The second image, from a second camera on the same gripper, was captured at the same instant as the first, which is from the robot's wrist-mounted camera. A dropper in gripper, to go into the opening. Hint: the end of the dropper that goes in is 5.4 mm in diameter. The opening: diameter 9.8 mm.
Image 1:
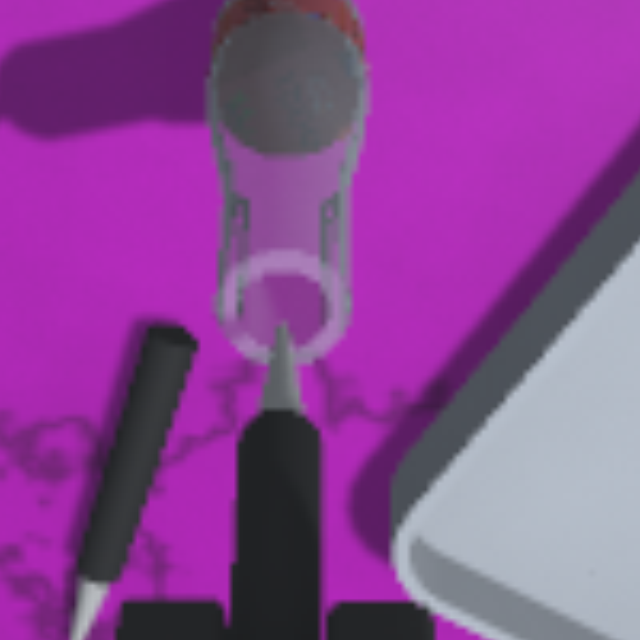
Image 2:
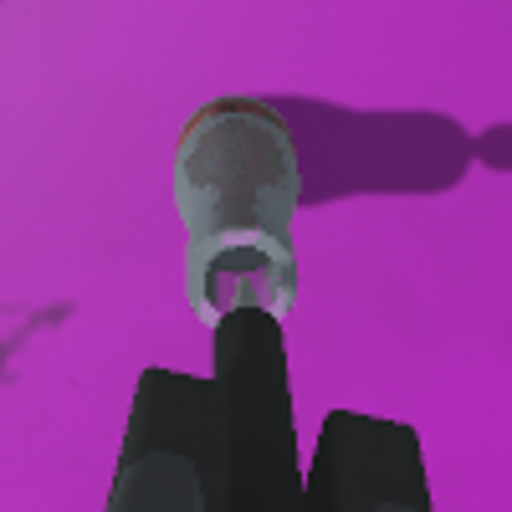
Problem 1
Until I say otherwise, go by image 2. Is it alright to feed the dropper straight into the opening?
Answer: Yes. It's lined up and straight, so push it straight in.

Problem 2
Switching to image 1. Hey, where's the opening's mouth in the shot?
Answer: x=282, y=311

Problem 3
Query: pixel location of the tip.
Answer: x=282, y=325

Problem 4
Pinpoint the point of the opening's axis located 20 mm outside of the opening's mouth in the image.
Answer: x=280, y=421

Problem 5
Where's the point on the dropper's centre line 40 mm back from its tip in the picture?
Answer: x=277, y=572

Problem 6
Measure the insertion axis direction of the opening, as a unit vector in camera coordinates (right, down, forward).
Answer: [0.02, -0.65, 0.76]

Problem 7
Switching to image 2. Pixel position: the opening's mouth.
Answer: x=242, y=283

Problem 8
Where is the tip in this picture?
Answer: x=244, y=278

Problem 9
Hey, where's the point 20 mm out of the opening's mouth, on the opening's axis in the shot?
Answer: x=245, y=342

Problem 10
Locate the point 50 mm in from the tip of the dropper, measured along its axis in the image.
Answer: x=255, y=461

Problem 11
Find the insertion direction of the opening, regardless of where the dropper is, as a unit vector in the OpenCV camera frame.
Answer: [-0.03, -0.11, 0.99]

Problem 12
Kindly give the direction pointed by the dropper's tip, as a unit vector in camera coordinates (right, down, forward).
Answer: [-0.03, -0.11, 0.99]

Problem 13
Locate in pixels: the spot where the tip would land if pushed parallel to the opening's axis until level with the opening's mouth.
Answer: x=243, y=275

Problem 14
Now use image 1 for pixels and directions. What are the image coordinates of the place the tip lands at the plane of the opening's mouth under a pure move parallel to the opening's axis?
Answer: x=282, y=319

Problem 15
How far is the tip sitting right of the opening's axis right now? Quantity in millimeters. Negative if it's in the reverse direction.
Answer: 0.0
